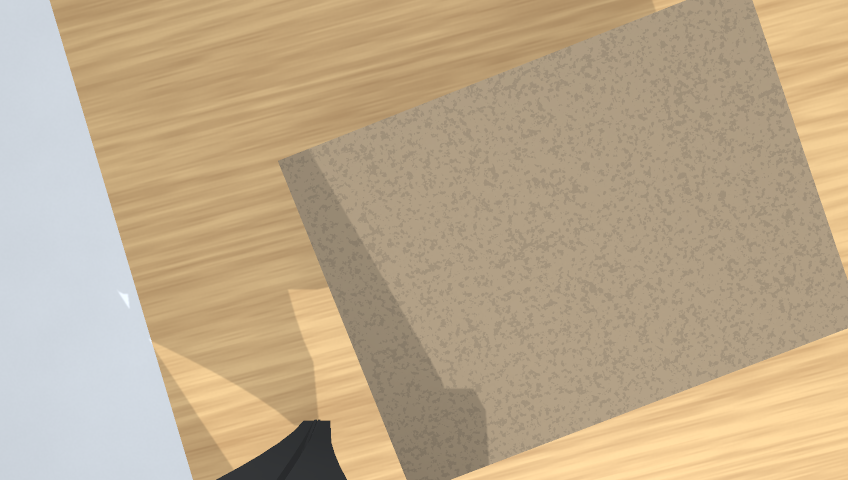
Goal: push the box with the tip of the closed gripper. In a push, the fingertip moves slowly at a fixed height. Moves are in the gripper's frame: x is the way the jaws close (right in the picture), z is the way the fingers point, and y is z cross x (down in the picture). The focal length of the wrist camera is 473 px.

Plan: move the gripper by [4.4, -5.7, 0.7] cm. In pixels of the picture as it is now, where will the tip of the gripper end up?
[474, 243]

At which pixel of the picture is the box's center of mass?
[549, 238]

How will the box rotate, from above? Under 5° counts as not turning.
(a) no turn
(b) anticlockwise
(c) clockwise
c
